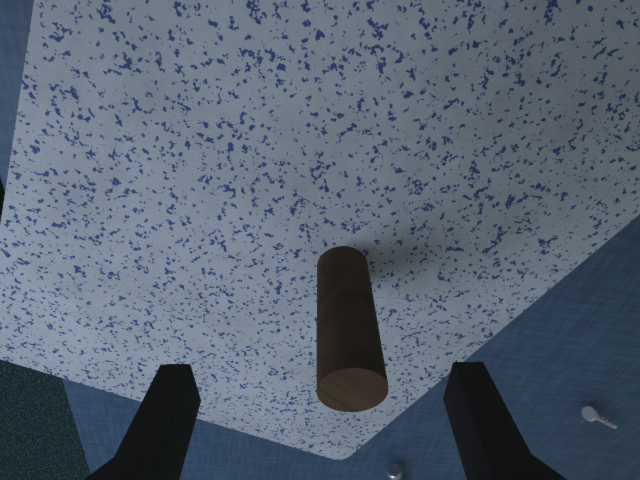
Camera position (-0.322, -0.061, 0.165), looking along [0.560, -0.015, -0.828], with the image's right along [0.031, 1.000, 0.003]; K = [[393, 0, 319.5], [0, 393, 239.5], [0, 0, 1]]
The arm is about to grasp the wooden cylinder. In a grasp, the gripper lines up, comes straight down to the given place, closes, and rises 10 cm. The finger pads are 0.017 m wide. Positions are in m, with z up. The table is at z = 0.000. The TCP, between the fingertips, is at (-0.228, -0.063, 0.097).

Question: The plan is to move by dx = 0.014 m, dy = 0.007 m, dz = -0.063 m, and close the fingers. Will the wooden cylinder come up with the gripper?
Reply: No.

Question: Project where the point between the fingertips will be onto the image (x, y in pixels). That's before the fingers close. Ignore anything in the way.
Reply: (337, 275)

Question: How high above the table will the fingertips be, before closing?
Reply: 0.034 m
